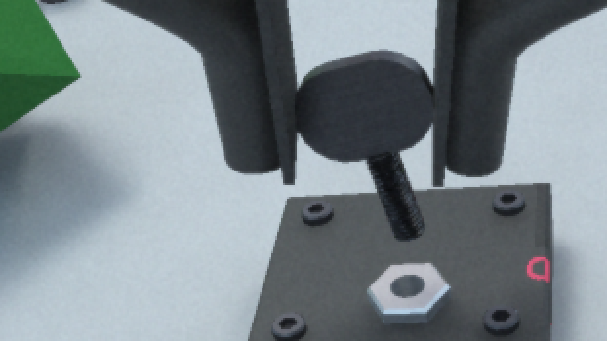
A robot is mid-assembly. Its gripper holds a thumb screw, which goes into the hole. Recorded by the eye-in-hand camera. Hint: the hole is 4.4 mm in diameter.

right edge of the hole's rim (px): [425, 282]
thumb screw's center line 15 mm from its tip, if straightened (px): [391, 118]
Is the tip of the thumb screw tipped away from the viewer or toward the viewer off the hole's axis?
toward
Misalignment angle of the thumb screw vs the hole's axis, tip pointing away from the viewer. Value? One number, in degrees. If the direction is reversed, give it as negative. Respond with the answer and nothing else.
-4
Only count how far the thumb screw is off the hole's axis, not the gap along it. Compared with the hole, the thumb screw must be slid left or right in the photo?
Left
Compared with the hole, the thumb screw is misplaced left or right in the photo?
Right
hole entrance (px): [407, 285]
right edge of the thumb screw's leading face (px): [426, 227]
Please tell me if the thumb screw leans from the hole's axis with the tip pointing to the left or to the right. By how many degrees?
9° right
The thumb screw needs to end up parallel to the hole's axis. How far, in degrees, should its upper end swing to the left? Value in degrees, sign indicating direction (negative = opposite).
-9
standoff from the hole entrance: 7.7 mm
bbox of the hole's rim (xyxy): [390, 274, 425, 297]
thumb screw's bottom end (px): [410, 232]
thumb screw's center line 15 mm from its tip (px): [368, 119]
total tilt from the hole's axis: 10°
